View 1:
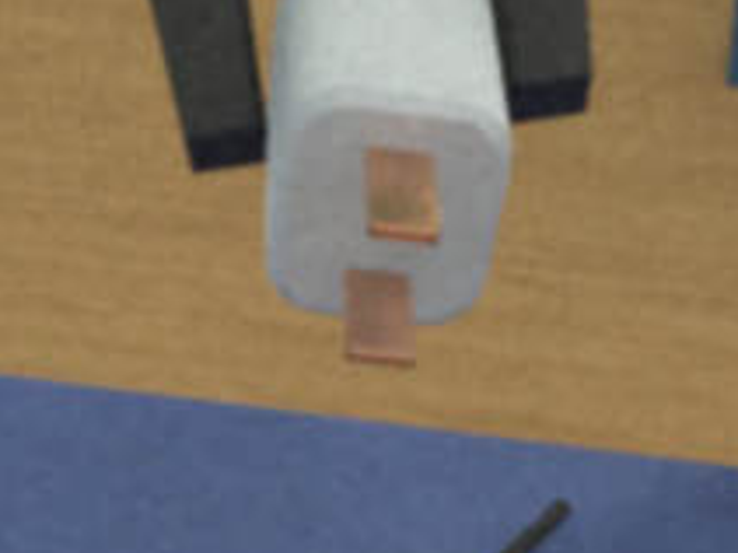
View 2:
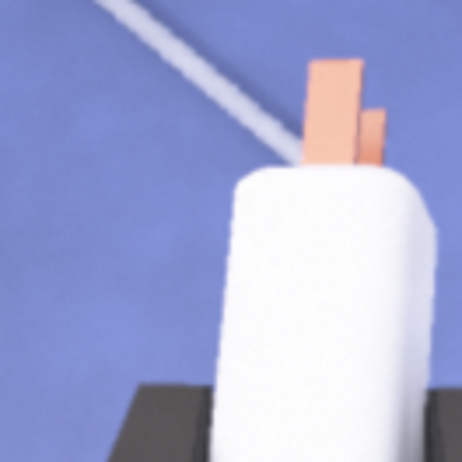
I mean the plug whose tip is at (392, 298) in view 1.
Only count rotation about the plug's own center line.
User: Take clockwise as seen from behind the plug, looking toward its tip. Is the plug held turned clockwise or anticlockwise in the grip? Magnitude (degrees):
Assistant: Anticlockwise, 16°
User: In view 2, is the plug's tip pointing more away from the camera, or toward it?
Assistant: Away
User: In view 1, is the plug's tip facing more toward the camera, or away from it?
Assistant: Toward
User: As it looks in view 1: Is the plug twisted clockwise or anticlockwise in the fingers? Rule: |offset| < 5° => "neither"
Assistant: Clockwise
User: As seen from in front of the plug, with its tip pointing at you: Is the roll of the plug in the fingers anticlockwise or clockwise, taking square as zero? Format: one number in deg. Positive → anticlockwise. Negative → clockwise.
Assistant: -16
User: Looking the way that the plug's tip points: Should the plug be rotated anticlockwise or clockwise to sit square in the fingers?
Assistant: Clockwise
